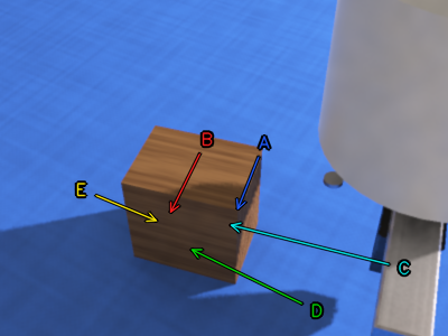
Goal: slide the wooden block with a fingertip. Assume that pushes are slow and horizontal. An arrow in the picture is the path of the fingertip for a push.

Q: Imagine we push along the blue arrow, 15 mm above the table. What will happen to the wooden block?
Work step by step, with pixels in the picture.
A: The push goes from (258, 156) to (237, 208).
In the picture, it goes mostly down.
The center of mass is at (195, 204). Projected to the push's height, it's at (195, 213).
The push's line passes right of the center of mass.
Pushing down, right of the center of mass, turns it clockwise.
Answer: It slides, and turns clockwise by about 40° (seen from above).
